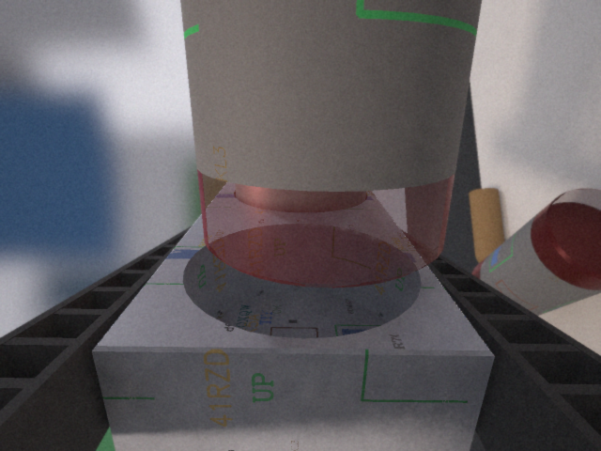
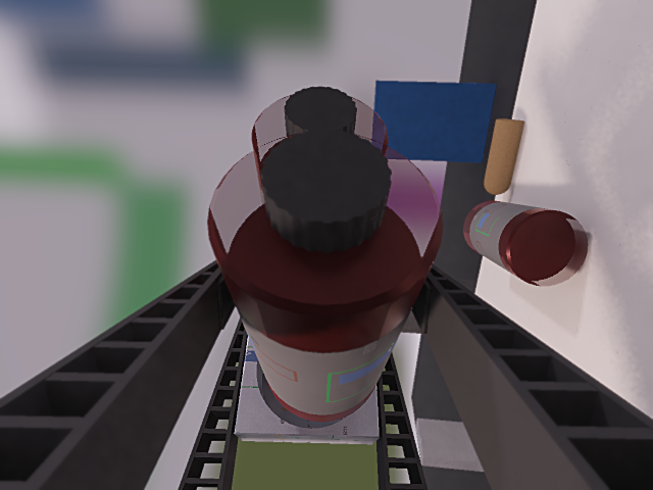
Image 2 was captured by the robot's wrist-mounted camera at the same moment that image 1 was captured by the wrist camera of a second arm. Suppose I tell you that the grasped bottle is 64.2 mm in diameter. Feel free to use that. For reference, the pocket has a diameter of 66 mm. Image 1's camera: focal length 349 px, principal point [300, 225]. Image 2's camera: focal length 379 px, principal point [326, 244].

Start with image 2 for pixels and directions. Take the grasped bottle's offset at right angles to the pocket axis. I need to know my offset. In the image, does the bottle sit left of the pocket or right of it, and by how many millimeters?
Right of it, 5 mm
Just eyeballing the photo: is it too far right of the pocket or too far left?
It's too far right.
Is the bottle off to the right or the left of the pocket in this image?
The right
